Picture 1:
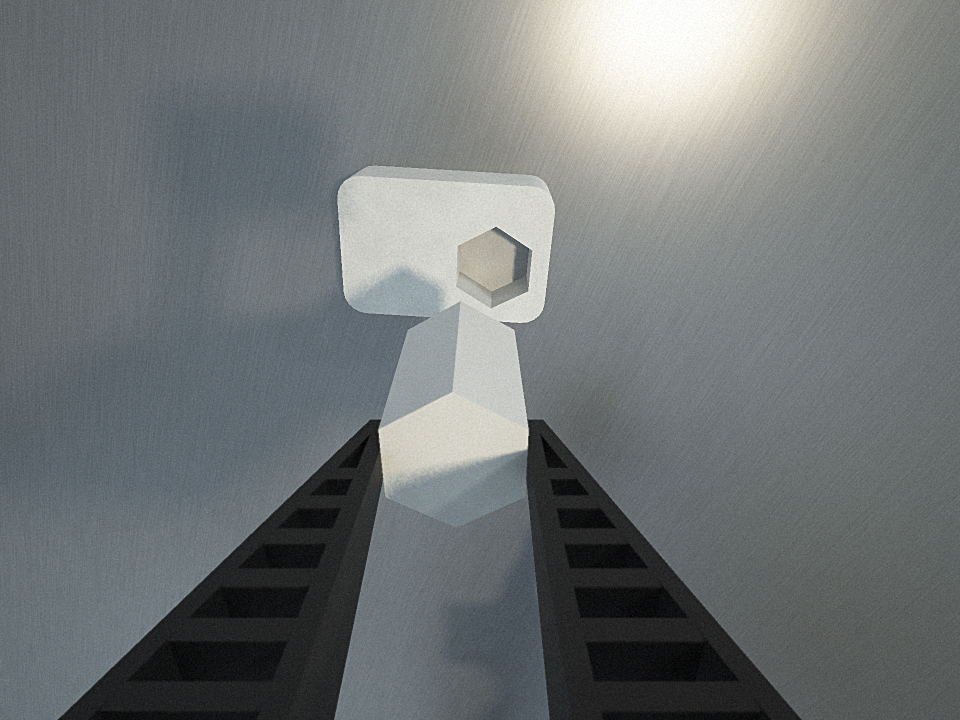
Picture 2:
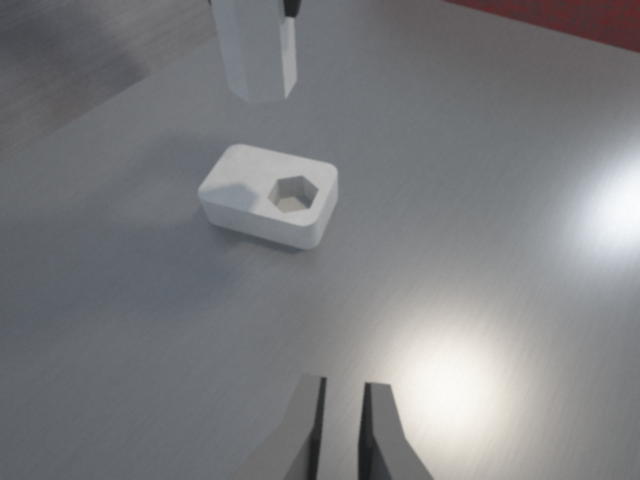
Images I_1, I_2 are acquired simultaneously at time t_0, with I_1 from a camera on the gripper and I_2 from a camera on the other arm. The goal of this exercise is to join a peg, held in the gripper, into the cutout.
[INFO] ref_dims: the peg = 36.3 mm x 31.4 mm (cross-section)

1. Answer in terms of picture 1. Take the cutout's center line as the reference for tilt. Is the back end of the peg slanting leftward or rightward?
It slants rightward.
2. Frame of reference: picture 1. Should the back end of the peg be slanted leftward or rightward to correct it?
It should be slanted leftward.
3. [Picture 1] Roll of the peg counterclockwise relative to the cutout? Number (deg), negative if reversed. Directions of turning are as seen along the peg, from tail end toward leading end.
3
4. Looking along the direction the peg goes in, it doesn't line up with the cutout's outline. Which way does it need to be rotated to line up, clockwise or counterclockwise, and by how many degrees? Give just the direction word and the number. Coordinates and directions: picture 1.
clockwise 3
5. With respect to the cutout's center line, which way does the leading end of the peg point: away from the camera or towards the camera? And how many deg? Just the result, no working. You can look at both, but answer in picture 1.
away, 1°
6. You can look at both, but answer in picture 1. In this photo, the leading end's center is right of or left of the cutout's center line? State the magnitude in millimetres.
left, 8.2 mm
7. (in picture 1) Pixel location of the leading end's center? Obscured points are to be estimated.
(461, 357)
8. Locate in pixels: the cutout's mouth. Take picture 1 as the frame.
(493, 269)
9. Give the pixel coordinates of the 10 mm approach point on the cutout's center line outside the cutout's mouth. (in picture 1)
(493, 276)
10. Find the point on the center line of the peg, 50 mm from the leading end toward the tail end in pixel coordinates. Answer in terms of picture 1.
(454, 458)
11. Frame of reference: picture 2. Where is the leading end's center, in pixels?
(263, 84)
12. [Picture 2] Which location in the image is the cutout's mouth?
(293, 193)
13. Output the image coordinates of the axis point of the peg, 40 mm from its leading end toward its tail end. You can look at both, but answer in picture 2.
(253, 5)
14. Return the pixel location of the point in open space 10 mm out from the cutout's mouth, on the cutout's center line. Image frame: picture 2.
(291, 183)
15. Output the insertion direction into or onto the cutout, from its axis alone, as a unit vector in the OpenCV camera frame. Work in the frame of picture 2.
[0.04, 0.59, 0.80]
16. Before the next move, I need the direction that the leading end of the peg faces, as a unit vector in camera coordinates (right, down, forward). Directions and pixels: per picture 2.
[-0.01, 0.60, 0.80]
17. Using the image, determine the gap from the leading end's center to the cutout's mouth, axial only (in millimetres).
85.2 mm
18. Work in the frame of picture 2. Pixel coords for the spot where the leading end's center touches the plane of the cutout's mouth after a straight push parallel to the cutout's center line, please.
(282, 191)
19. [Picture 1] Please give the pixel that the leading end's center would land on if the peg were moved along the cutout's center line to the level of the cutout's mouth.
(474, 268)
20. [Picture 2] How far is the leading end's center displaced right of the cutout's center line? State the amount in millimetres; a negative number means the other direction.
-7.2
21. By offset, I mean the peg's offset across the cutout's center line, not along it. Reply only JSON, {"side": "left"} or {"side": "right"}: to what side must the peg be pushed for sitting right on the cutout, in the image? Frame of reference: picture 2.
{"side": "right"}
